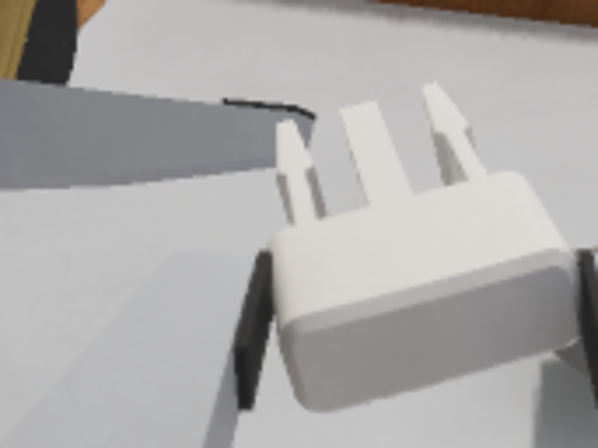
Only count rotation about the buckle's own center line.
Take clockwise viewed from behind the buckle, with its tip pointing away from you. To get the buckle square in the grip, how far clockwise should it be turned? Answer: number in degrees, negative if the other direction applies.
12
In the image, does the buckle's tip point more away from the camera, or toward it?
away
